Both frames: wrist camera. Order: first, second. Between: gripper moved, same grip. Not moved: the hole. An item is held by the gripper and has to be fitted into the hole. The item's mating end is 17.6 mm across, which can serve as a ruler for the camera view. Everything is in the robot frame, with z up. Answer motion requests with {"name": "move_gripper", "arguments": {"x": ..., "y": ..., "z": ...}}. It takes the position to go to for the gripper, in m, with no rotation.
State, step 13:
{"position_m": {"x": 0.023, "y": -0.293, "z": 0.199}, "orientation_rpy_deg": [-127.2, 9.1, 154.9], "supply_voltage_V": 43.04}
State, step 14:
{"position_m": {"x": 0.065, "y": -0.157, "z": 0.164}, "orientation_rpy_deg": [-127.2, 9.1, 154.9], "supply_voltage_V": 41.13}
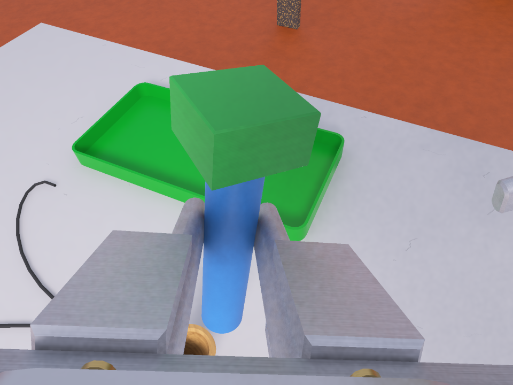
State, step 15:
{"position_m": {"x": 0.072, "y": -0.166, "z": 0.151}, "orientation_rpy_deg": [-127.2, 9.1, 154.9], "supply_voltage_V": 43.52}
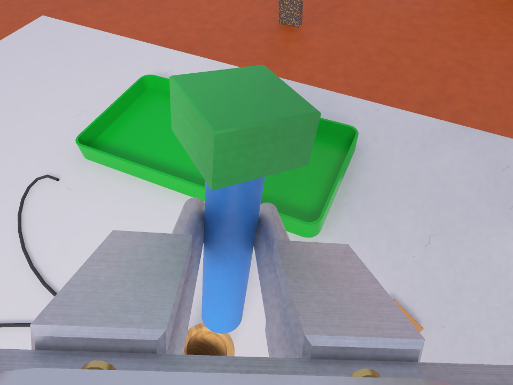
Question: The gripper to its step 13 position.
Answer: {"name": "move_gripper", "arguments": {"x": 0.023, "y": -0.293, "z": 0.199}}
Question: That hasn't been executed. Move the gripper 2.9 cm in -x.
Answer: {"name": "move_gripper", "arguments": {"x": 0.043, "y": -0.166, "z": 0.151}}
